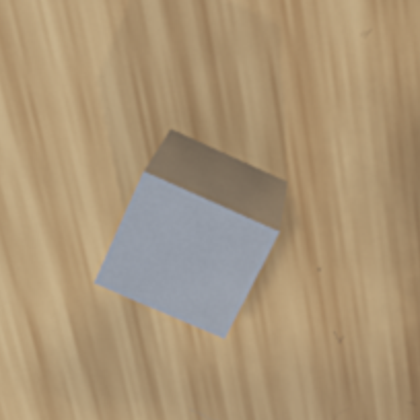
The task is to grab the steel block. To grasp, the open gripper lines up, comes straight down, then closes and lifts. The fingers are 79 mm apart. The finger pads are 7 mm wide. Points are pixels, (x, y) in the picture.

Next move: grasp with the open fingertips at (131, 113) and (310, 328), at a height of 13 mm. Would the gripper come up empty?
No
